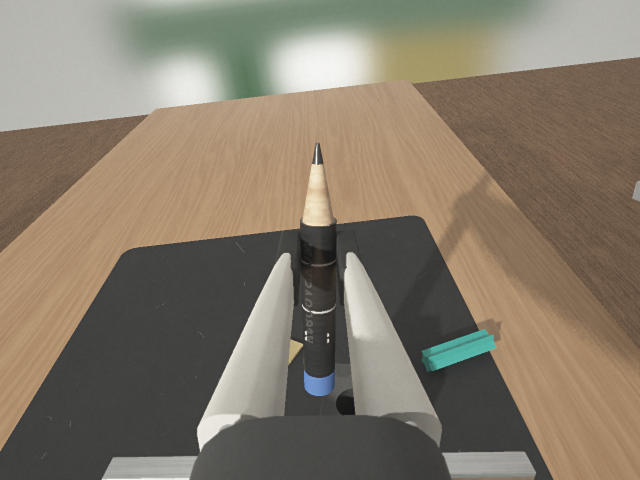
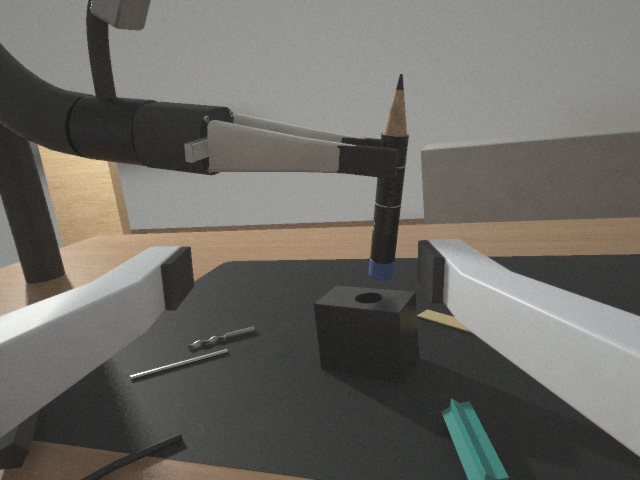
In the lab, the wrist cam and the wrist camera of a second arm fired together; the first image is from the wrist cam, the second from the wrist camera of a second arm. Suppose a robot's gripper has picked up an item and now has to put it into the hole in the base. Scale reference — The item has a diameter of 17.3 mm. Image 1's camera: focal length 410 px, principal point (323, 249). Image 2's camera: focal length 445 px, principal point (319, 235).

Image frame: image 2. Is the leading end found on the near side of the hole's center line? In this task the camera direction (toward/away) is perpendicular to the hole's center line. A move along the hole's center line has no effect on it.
No
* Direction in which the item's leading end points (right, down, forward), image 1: [0.00, 0.91, 0.41]
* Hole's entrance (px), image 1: (352, 403)
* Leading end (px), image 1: (319, 386)
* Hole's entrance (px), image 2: (368, 297)
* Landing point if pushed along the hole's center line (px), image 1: (321, 396)
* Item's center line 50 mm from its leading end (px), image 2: (387, 209)
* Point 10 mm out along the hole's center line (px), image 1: (351, 392)
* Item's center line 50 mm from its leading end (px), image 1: (319, 310)
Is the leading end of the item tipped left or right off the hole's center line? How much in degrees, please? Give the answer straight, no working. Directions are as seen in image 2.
Left, 9°
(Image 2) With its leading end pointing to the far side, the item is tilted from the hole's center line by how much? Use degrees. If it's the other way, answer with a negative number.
8
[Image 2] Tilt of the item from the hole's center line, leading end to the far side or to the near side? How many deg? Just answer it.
Far side, 8°
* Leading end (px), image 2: (380, 275)
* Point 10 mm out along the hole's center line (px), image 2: (367, 284)
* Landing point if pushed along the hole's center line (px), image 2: (381, 288)
